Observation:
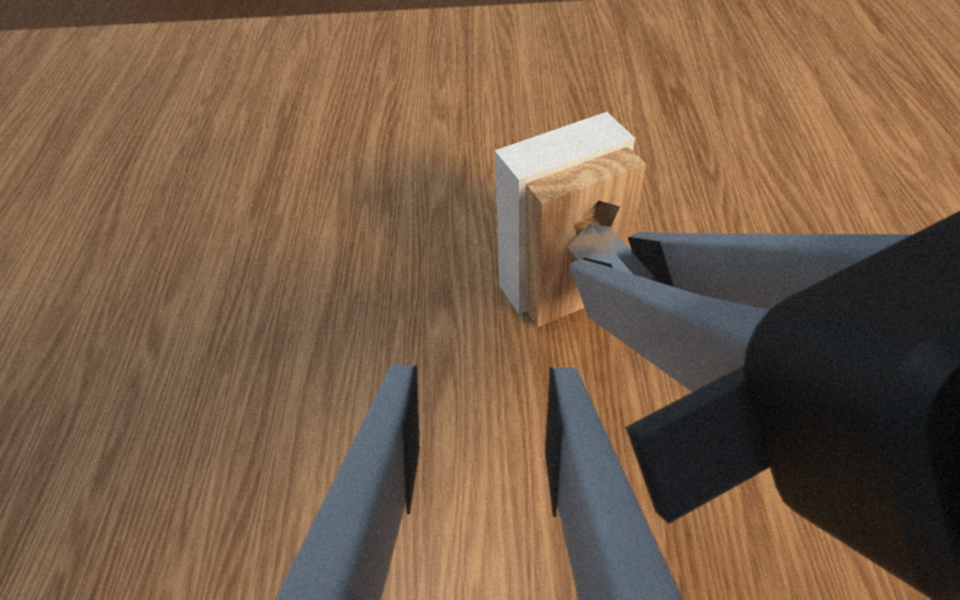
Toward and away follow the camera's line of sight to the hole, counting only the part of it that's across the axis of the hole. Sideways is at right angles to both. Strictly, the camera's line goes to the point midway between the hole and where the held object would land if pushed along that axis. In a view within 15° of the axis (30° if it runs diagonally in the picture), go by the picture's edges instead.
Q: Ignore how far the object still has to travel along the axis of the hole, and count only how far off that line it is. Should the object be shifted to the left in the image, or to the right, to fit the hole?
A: It should be shifted to the right.
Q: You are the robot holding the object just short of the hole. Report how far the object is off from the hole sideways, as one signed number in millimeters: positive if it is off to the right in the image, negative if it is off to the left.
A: -7.3 mm
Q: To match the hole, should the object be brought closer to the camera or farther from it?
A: Closer
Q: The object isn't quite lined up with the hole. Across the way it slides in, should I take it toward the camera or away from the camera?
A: toward
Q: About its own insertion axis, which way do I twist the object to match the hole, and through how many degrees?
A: Clockwise, through 4 degrees.
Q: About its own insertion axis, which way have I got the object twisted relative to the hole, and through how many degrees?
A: Counterclockwise, through 4 degrees.
